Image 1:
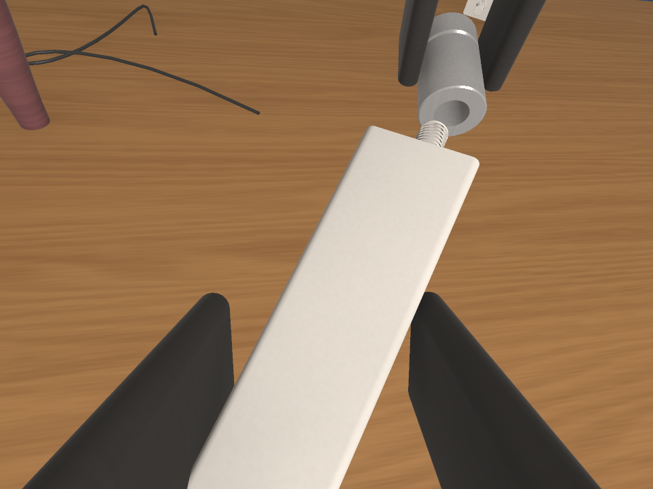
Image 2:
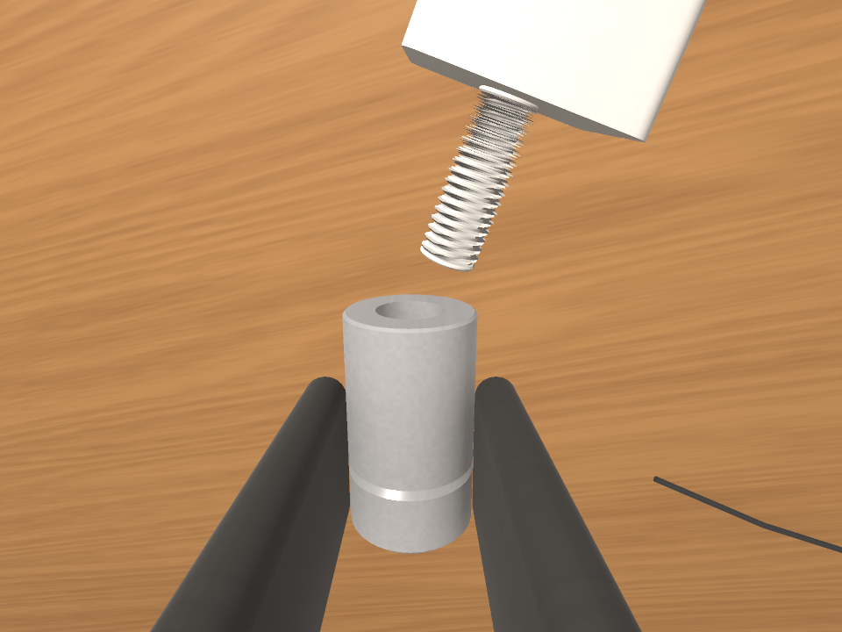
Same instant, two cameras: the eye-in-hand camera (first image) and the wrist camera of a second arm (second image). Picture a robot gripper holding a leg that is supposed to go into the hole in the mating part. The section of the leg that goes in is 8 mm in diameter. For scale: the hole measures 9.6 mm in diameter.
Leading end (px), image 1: [434, 132]
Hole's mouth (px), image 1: [451, 113]
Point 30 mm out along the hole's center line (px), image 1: [458, 202]
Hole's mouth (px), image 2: [410, 309]
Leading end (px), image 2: [446, 259]
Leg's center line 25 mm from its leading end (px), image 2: [522, 63]
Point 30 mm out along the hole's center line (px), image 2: [408, 70]
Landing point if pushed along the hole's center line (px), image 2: [445, 308]
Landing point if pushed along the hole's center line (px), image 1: [433, 114]

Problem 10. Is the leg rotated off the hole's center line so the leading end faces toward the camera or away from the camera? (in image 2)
Away

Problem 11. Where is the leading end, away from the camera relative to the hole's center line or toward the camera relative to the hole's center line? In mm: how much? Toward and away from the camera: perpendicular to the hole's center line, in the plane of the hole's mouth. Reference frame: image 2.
Away, 0.6 mm
